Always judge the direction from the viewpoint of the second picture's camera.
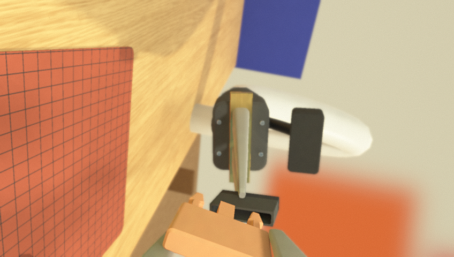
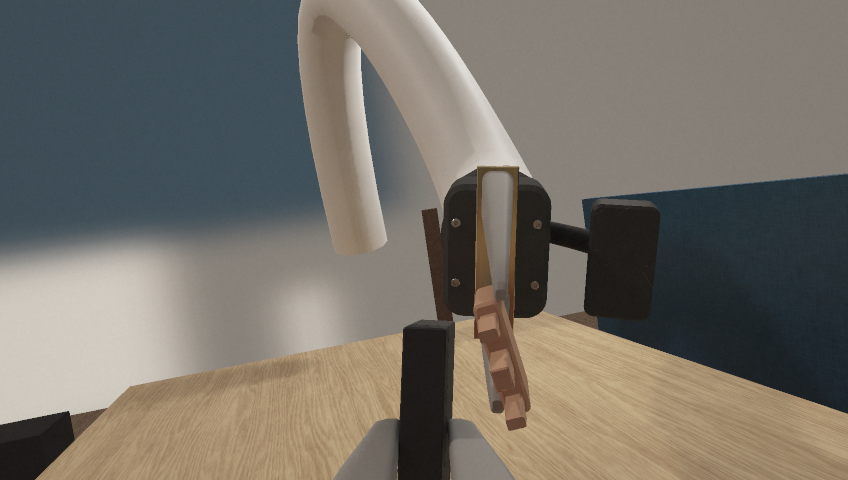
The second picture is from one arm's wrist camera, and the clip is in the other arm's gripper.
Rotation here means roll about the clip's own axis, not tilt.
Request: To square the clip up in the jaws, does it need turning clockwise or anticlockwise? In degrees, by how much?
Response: clockwise, 18°
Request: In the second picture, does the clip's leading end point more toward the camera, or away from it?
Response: toward
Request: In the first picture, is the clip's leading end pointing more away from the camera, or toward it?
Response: away
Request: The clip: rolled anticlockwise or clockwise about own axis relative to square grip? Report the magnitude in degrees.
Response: anticlockwise, 18°
